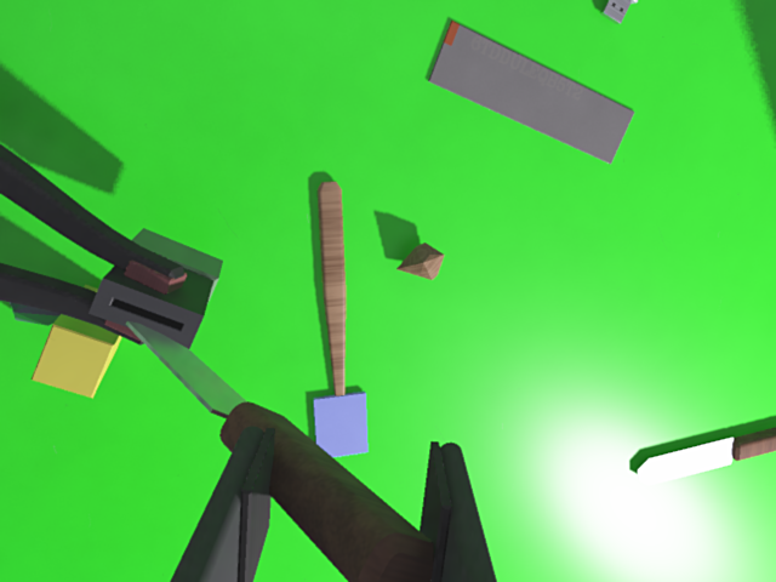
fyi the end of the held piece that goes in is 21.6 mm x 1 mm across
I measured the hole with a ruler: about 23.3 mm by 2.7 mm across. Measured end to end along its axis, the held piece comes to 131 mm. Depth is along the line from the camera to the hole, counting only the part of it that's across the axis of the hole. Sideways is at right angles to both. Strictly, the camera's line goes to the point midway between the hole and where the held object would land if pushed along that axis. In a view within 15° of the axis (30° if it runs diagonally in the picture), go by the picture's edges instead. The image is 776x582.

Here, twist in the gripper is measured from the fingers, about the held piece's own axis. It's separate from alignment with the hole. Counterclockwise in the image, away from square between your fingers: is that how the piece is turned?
No

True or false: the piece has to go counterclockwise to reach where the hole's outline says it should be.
True.

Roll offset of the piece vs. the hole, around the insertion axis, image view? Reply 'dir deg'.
cw 11

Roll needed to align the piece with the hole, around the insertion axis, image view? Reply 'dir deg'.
ccw 11

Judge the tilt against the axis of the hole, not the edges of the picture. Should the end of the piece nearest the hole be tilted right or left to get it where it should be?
right

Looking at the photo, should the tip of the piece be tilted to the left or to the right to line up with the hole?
To the right.

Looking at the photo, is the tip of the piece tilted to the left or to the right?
To the left.

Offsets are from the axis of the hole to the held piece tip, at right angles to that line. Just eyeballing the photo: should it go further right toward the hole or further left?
It should go further left.

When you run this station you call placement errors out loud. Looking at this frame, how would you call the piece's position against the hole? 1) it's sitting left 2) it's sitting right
2
